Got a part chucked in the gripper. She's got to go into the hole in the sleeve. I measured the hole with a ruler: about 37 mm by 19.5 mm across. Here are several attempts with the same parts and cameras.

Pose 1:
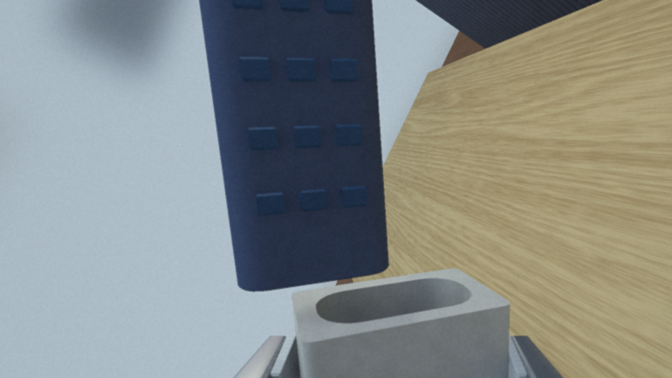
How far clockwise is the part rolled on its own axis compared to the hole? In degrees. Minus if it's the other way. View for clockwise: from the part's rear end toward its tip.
-0.9
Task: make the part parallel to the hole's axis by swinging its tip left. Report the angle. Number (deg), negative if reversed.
0.6
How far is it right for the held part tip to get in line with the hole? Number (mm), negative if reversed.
17.4
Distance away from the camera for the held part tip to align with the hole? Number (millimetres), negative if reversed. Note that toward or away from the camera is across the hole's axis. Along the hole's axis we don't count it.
3.8
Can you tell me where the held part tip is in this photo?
[316, 274]
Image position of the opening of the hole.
[395, 297]
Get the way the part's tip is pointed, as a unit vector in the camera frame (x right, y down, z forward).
[0.06, 0.98, 0.19]

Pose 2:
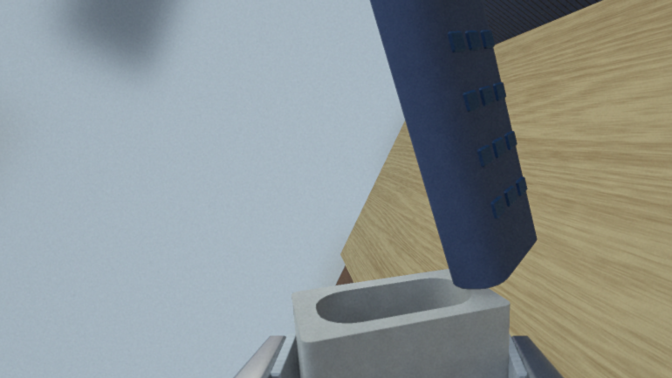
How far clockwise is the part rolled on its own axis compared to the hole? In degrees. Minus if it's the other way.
-36.0
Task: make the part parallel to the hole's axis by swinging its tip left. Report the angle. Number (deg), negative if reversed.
14.6
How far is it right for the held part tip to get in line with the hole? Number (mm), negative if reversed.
-25.5
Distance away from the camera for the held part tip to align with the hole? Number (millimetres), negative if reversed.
-15.0
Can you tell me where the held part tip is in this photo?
[497, 261]
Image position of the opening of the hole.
[395, 297]
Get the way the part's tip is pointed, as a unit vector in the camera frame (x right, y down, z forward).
[0.30, 0.92, 0.26]

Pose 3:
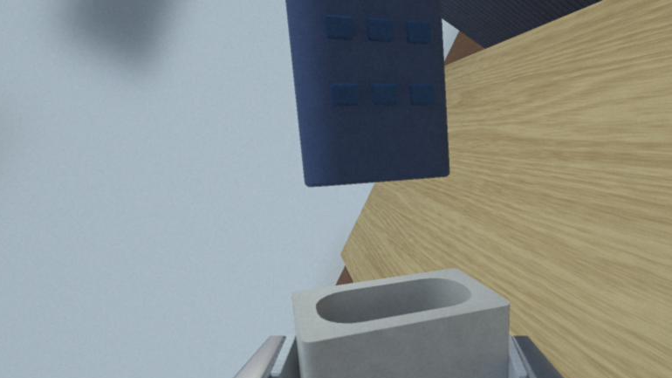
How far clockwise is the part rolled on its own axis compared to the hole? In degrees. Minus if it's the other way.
-3.2
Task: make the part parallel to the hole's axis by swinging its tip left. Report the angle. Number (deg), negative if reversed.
1.5
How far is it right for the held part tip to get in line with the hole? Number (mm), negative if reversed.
2.3
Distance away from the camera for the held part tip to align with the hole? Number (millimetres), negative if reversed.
0.6
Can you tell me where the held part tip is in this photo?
[379, 181]
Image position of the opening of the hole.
[395, 297]
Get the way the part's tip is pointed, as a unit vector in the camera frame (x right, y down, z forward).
[0.07, 0.99, 0.15]

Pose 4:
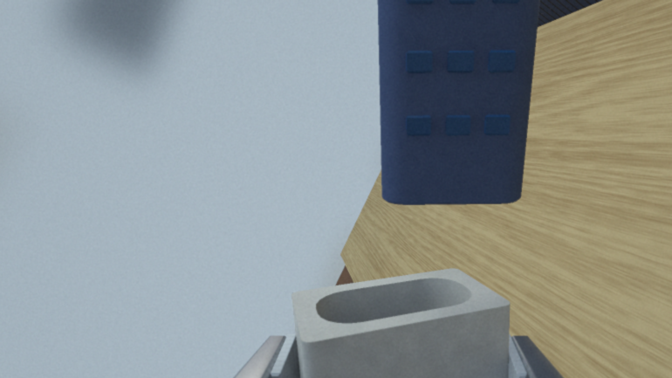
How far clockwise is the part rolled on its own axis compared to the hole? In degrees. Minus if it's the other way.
17.8
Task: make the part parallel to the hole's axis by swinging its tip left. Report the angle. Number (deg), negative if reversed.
-2.2
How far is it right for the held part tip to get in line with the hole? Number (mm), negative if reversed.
-13.7
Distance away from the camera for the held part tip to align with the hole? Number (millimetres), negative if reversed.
-5.5
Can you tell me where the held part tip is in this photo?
[450, 197]
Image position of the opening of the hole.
[395, 297]
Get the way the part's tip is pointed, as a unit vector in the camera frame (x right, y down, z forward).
[0.01, 0.94, 0.34]

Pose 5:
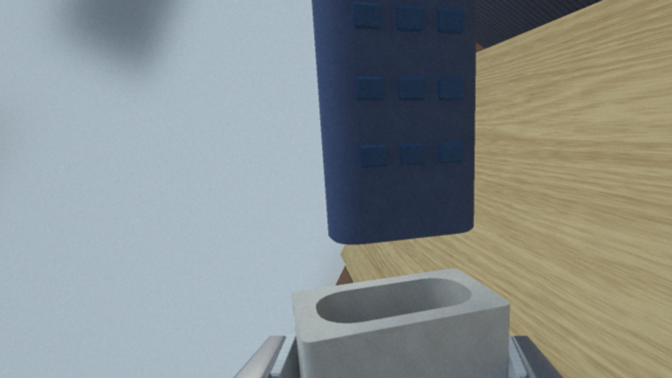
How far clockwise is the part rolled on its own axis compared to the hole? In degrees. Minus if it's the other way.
-0.5
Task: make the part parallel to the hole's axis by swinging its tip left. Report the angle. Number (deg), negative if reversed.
-0.6
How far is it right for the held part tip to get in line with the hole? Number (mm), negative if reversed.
-2.3
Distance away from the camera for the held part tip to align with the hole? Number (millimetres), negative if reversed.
3.5
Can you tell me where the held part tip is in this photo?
[402, 232]
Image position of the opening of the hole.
[395, 297]
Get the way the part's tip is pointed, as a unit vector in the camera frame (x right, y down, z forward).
[0.03, 0.97, 0.23]

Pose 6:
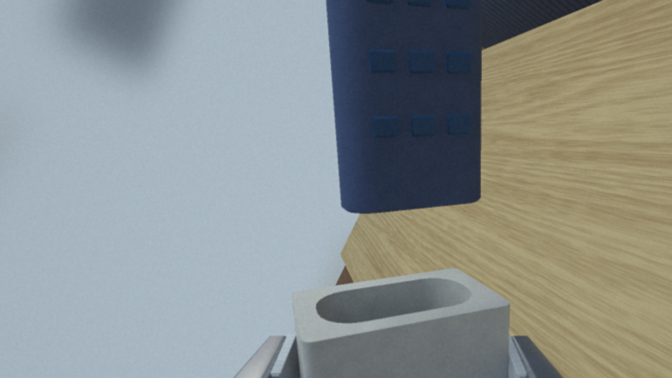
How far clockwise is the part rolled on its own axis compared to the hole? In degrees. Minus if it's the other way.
-1.4
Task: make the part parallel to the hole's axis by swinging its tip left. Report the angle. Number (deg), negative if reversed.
0.0
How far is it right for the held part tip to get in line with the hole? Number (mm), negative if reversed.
-4.9
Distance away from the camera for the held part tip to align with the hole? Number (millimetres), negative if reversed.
-1.4
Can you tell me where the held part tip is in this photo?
[412, 204]
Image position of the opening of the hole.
[395, 297]
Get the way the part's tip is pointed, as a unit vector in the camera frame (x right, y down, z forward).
[0.04, 0.97, 0.23]
